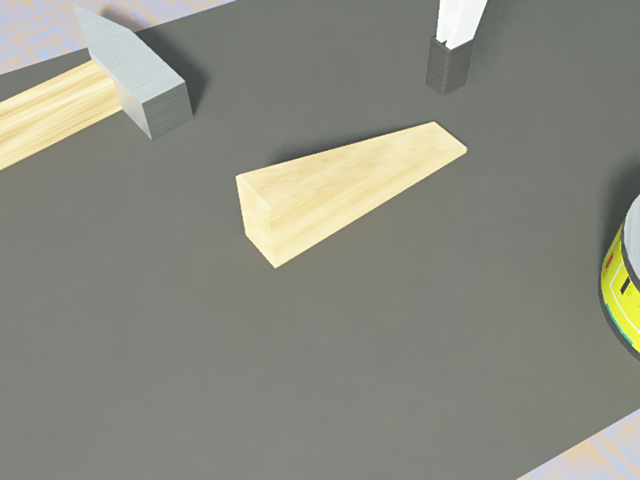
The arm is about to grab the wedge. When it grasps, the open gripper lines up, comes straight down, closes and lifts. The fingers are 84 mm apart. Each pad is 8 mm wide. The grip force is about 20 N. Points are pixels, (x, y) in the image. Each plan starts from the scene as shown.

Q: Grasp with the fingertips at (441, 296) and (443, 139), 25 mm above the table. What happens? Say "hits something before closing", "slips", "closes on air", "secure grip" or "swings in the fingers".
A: closes on air

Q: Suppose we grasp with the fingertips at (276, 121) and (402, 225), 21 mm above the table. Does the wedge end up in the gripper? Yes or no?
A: Yes

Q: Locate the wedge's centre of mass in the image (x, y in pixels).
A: (332, 189)

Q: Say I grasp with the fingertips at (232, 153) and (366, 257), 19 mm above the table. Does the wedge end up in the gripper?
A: Yes.

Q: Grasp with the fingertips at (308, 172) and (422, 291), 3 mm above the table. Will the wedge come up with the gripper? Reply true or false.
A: true

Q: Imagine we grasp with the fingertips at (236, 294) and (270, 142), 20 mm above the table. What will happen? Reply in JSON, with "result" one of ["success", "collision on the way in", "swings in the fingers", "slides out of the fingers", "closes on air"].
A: {"result": "slides out of the fingers"}

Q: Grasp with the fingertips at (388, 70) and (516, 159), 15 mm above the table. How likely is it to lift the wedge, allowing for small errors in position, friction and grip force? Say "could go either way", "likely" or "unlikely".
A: unlikely

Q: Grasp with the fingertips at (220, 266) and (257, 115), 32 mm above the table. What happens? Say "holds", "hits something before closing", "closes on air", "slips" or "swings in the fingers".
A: slips

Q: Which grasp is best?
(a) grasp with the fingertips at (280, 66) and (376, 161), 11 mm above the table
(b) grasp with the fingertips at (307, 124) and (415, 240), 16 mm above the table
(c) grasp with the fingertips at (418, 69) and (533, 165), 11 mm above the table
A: (b)
